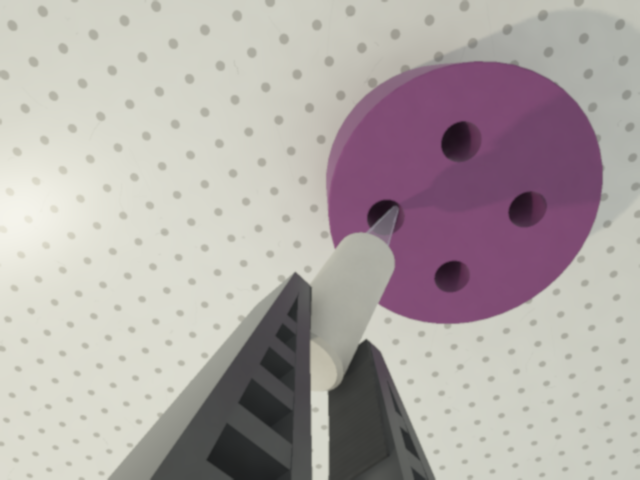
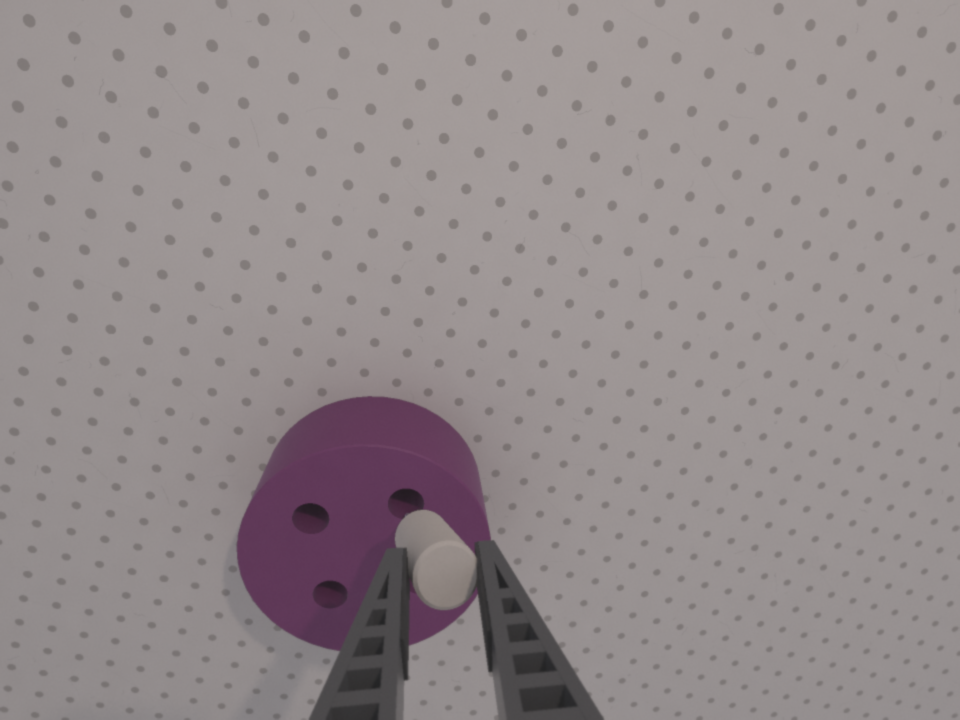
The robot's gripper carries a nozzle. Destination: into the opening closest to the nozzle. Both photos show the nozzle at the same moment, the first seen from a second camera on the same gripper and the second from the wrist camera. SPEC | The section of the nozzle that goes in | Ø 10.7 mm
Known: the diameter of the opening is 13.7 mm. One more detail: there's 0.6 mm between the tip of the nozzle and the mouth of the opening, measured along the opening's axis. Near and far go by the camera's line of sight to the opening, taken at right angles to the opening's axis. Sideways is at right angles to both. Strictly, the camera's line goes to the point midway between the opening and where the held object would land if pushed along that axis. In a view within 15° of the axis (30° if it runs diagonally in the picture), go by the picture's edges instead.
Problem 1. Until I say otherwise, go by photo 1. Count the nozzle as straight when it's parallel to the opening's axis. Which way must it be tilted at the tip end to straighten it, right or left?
left
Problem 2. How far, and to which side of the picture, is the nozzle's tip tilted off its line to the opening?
24.4° to the right
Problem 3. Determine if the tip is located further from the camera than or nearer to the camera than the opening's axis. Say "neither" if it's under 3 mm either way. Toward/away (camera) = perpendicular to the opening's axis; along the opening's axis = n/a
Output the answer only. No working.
neither
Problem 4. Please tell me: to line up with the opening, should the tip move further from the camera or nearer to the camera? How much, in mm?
2 mm further
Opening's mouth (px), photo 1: (385, 217)
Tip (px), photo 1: (395, 208)
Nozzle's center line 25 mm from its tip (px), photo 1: (375, 241)
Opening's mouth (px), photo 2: (406, 504)
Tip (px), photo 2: (407, 515)
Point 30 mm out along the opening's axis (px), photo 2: (404, 555)
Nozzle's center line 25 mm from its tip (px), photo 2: (417, 530)
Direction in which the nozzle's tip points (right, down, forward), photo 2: [-0.23, 0.06, 0.97]
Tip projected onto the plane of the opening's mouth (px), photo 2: (407, 514)
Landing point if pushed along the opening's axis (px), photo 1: (395, 208)
